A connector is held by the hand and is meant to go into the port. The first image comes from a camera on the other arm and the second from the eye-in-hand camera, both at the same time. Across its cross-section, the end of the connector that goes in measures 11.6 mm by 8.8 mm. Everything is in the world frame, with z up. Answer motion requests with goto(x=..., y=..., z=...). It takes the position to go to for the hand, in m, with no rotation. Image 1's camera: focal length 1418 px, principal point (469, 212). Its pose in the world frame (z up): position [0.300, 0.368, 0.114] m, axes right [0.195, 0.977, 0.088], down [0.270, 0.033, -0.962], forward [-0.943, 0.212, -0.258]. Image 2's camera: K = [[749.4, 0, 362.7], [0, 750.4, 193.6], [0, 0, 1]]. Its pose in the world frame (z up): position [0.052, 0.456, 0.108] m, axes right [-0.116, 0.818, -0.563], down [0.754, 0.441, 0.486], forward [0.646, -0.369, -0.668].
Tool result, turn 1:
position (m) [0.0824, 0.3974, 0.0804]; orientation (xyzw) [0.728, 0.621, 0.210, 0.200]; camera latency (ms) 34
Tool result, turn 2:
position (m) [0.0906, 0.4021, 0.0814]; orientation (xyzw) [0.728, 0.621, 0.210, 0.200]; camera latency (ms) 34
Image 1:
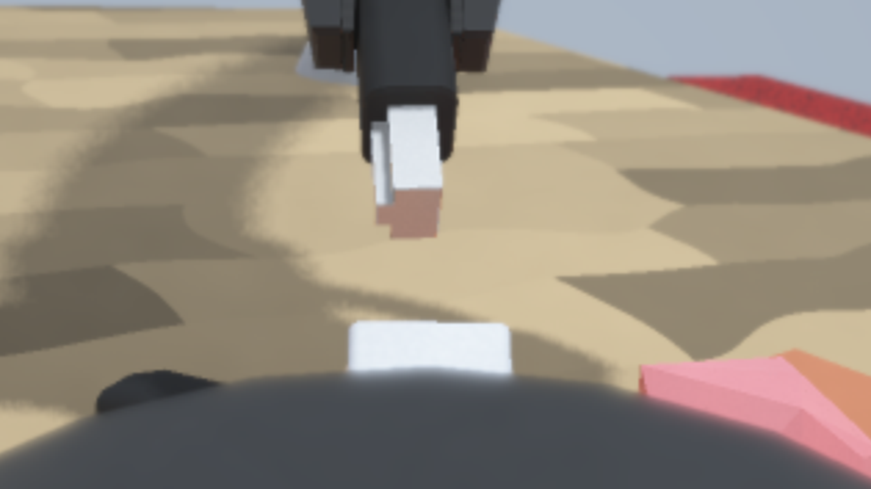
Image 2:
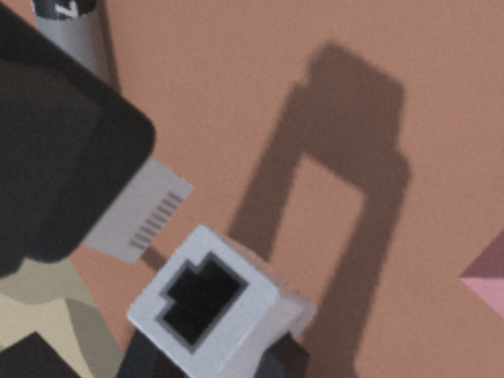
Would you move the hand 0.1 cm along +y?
goto(x=0.0906, y=0.4031, z=0.0814)

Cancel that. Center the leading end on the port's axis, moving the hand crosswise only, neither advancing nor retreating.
goto(x=0.0958, y=0.4020, z=0.0881)

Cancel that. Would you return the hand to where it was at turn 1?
goto(x=0.0824, y=0.3974, z=0.0804)
